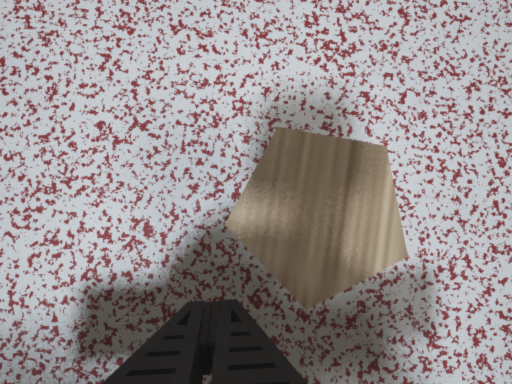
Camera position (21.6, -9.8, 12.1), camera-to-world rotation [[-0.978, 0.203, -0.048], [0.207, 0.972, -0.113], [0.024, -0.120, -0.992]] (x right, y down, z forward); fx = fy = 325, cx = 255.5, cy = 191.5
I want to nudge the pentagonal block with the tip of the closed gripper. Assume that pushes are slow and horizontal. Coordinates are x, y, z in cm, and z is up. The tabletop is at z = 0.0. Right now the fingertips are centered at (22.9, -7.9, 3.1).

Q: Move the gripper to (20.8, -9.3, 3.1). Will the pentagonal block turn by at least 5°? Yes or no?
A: No

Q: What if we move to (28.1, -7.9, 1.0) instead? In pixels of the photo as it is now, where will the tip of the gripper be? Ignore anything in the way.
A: (62, 333)
